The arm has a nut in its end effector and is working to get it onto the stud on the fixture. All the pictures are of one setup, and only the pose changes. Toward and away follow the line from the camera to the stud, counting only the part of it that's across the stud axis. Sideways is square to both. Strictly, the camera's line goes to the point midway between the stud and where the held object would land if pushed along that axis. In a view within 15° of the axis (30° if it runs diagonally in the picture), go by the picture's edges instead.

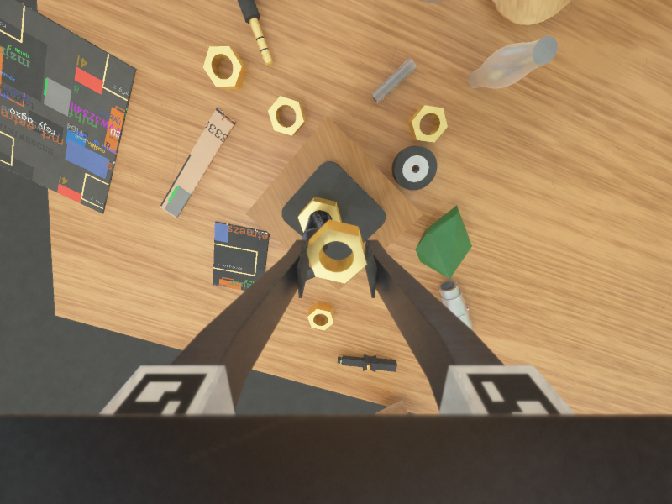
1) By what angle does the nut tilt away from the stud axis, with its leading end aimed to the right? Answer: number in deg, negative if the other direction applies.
2

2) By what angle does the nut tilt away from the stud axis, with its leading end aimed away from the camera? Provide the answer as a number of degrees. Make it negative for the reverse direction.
-2

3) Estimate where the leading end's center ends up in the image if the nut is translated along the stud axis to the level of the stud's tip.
[337, 241]

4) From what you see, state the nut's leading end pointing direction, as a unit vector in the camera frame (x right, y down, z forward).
[0.05, -0.41, 0.91]

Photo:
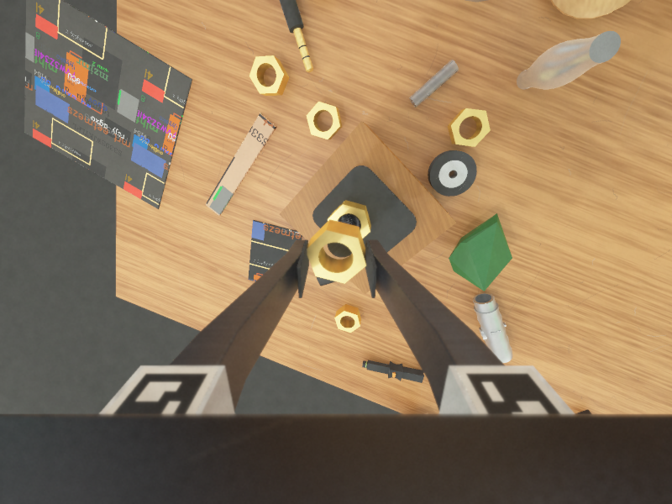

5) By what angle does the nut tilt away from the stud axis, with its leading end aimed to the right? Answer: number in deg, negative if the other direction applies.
-5

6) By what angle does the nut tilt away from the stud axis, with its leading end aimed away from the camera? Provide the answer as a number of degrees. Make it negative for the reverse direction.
-3

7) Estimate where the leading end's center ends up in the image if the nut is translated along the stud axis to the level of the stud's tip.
[340, 240]

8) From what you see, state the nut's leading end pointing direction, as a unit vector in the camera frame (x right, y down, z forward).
[0.10, -0.46, 0.88]

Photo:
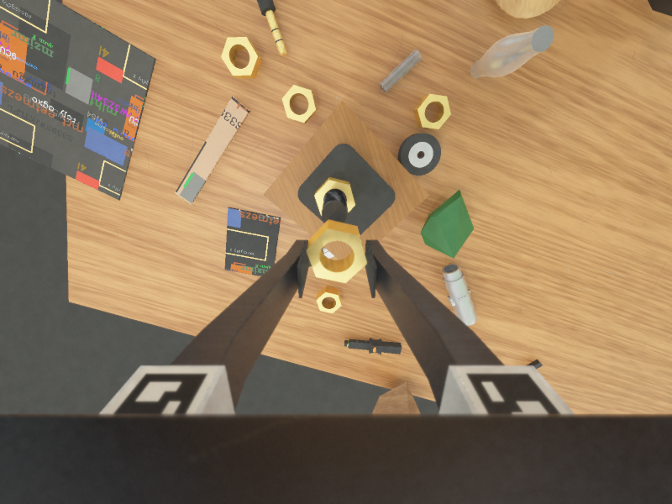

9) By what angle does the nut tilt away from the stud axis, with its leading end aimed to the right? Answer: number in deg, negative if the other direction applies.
0

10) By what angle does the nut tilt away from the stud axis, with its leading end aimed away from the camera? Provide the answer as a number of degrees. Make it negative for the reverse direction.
-1

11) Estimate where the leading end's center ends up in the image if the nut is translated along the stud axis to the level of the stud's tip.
[336, 230]

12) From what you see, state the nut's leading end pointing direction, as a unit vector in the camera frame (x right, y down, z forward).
[-0.01, -0.40, 0.91]

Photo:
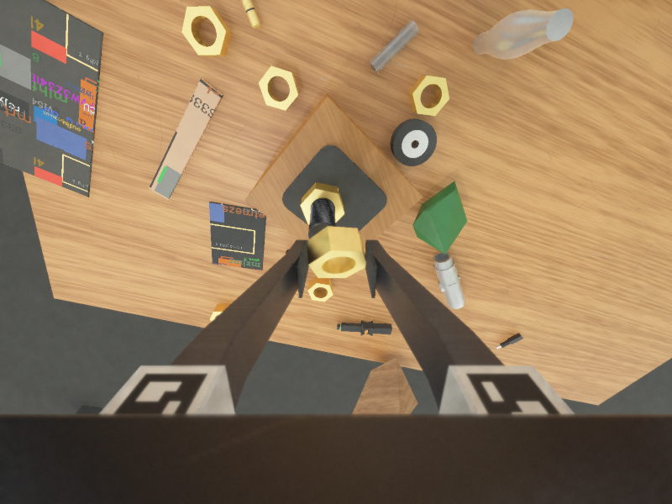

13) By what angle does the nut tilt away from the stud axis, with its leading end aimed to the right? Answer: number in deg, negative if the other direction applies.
-5

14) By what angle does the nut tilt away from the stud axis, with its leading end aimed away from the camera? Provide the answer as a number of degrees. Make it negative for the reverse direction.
-25

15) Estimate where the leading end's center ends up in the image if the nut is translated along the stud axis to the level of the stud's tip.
[334, 231]

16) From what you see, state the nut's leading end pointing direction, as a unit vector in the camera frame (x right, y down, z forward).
[-0.13, -0.84, 0.53]

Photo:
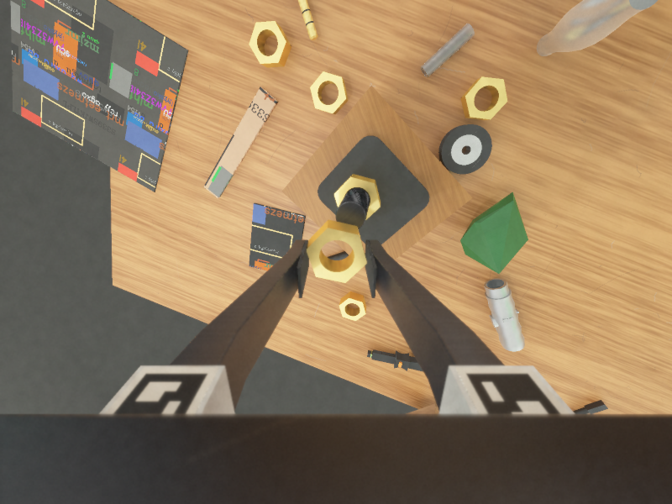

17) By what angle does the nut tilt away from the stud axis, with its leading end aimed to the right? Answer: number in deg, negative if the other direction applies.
-8

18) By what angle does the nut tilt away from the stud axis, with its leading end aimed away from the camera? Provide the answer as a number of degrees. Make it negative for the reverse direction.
4

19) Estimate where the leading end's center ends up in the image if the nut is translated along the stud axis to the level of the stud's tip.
[337, 244]

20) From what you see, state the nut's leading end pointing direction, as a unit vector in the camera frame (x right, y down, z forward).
[0.00, -0.38, 0.93]

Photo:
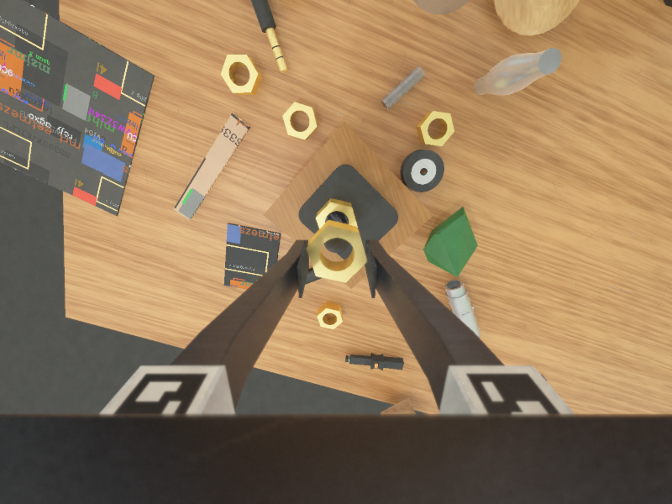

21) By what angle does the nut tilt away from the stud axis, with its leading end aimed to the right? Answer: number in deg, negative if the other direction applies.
-1

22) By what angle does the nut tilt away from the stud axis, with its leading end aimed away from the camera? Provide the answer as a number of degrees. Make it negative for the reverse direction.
6

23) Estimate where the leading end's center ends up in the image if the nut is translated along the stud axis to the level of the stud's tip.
[336, 238]

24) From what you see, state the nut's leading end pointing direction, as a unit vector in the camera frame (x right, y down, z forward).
[-0.01, -0.29, 0.96]
